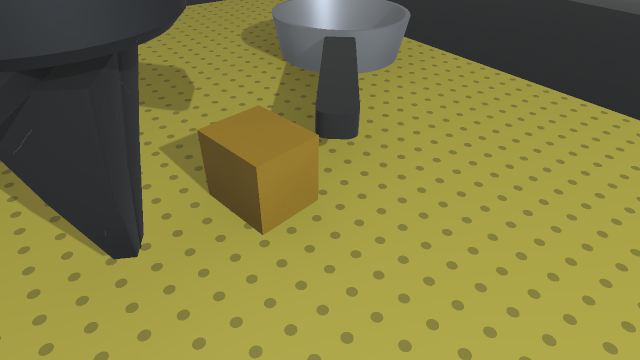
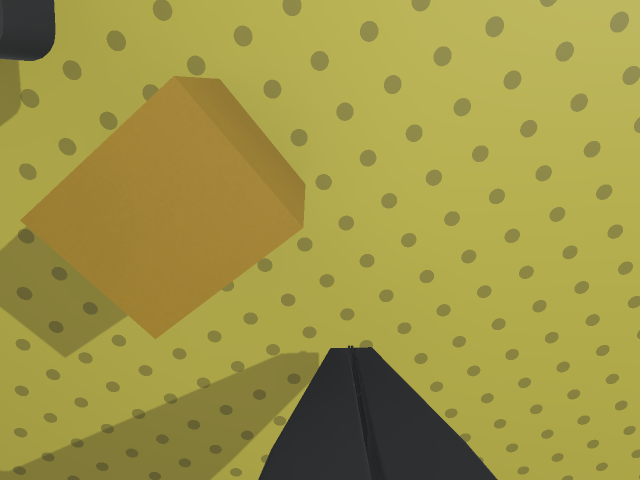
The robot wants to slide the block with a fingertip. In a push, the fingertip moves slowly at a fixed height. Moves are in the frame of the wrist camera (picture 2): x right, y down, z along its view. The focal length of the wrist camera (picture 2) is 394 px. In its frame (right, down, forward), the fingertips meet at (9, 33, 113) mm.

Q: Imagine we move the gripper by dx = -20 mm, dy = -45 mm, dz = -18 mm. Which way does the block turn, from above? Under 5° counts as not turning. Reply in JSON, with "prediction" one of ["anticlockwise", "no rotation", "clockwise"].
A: {"prediction": "anticlockwise"}
